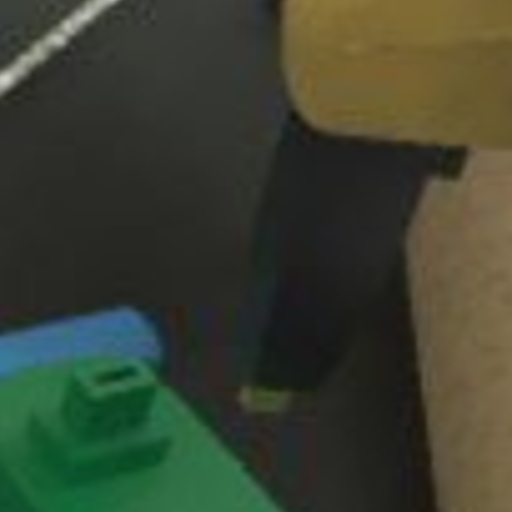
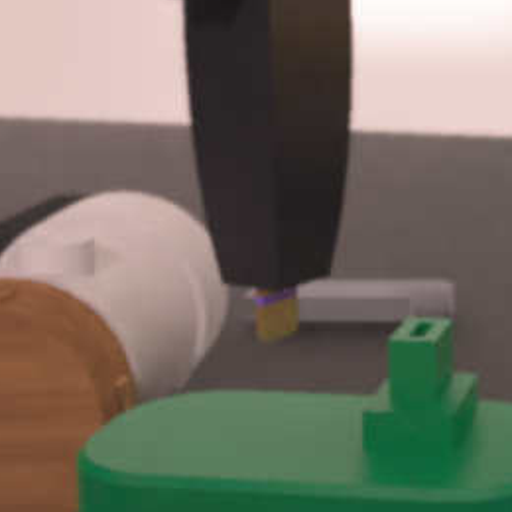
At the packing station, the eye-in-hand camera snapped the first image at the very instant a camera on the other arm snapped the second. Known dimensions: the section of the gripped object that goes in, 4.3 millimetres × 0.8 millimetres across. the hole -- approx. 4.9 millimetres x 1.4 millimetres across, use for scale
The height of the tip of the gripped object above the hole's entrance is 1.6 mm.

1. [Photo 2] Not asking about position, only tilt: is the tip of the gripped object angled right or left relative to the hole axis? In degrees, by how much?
0 deg
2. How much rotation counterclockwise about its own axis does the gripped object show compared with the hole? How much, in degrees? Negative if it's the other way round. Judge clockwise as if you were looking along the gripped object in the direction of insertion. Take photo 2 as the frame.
-24
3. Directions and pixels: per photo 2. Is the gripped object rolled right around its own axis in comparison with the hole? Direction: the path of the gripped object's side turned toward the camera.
no
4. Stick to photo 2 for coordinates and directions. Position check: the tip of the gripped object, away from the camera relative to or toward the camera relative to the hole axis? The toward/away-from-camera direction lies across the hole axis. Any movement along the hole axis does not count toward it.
toward
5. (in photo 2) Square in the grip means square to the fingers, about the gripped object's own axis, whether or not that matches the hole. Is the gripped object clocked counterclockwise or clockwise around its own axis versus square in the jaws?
clockwise
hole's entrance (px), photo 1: (115, 375)
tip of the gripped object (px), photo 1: (261, 409)
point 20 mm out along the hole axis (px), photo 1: (165, 207)
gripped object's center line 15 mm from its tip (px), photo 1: (306, 285)
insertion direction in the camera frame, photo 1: [-0.19, 0.84, 0.51]
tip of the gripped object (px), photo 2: (278, 336)
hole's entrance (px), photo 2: (421, 328)
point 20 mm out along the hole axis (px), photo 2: (419, 113)
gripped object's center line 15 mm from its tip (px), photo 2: (273, 163)
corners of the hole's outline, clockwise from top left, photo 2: (420, 321), (434, 322), (423, 336), (408, 335)
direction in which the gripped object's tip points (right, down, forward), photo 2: [0.01, 1.00, 0.10]
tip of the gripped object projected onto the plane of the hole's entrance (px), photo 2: (278, 355)
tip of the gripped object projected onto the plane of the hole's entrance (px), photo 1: (256, 422)
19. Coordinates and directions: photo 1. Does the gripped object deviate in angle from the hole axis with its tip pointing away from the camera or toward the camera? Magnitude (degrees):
0 deg
